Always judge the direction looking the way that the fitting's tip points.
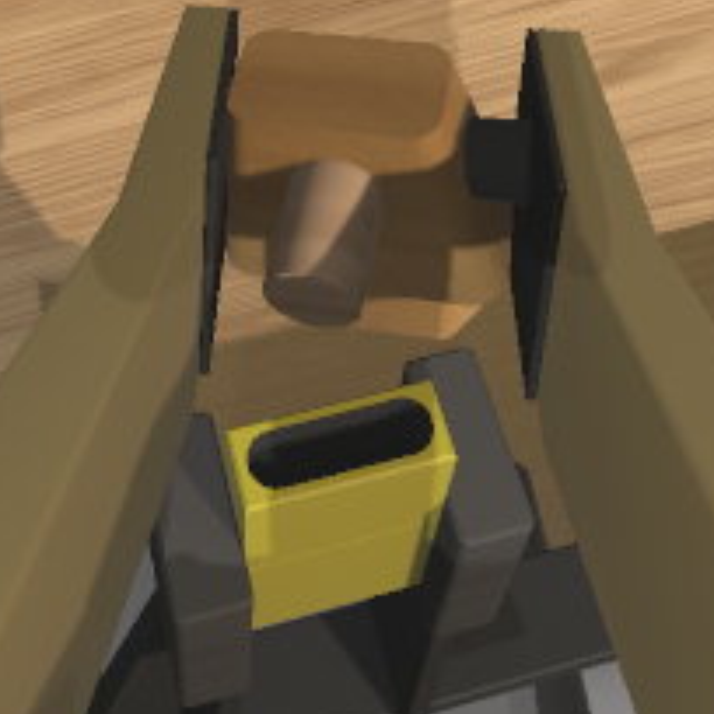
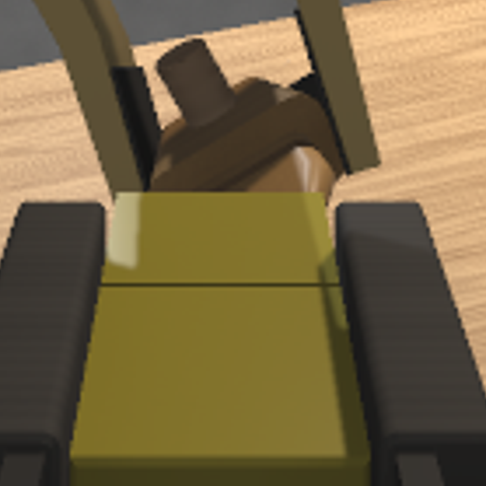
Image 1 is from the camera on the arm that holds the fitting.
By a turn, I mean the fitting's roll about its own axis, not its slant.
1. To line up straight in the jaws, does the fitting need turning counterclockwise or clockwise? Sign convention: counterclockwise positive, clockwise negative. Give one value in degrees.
10
